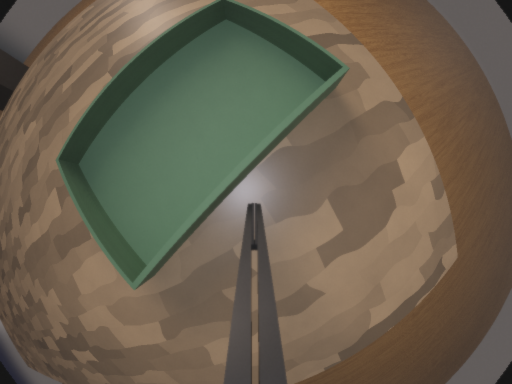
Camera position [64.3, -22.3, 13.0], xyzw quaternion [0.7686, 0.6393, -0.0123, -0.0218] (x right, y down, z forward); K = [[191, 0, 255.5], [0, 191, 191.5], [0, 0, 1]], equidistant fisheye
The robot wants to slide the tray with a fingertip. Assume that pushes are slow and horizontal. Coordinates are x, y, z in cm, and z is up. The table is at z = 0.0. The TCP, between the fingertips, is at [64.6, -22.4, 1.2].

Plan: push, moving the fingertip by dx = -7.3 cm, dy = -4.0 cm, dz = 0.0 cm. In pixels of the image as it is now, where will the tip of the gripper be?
[180, 114]

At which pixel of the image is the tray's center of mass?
[180, 113]

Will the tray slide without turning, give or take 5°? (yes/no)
yes

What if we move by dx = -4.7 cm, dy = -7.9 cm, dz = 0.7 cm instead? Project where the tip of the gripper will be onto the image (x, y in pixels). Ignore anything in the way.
[130, 159]
